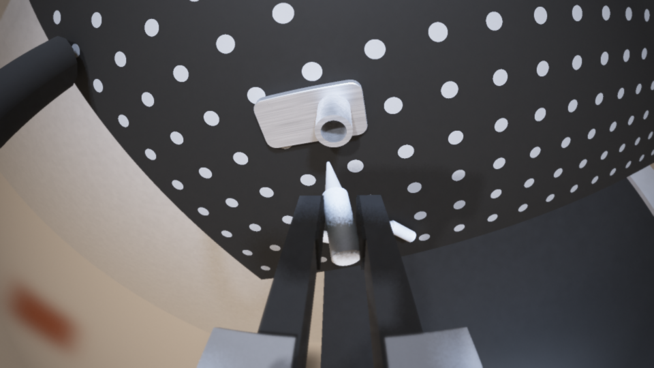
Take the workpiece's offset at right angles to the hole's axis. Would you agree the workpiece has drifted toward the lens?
No

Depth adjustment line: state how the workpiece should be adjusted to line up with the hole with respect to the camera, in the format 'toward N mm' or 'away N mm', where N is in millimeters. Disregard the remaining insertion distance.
toward 9.4 mm

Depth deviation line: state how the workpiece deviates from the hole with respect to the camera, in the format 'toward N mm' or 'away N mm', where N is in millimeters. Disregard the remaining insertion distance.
away 9.4 mm

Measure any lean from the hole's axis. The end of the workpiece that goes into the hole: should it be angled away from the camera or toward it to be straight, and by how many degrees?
Away from the camera, 3°

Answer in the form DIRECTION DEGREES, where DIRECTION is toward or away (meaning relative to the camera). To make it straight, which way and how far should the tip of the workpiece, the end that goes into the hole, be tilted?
away 3

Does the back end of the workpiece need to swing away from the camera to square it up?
No

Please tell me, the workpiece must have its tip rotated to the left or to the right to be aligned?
To the right.

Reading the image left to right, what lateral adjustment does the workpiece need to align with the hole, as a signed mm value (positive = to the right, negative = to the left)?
+2.7 mm
